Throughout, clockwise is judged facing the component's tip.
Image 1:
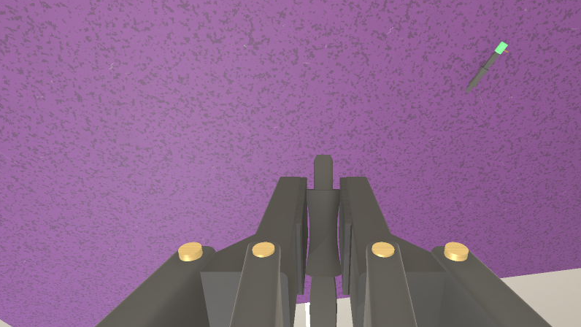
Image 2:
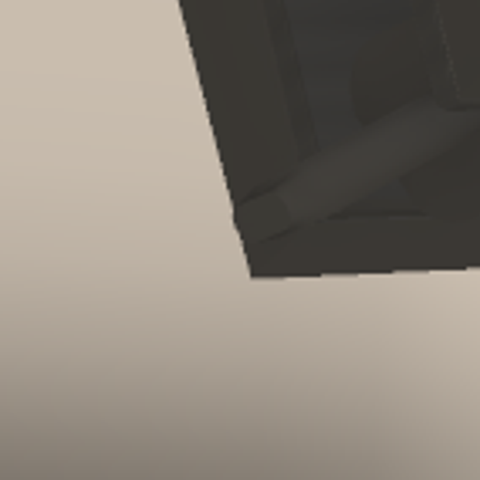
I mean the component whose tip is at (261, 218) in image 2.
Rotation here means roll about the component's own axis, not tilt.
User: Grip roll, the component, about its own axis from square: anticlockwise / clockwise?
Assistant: Clockwise

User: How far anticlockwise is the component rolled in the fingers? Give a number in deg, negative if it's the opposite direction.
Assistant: -10
